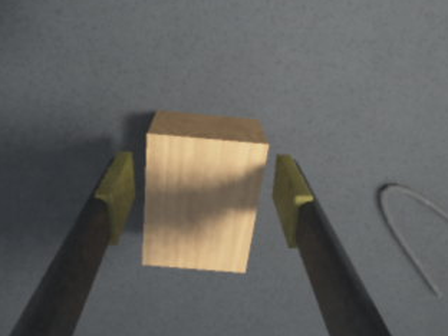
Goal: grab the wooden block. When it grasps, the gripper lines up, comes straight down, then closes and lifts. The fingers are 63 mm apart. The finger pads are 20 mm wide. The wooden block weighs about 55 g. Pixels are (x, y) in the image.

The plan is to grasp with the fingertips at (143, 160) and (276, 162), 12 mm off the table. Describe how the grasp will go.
It's held firmly, and lifts cleanly.
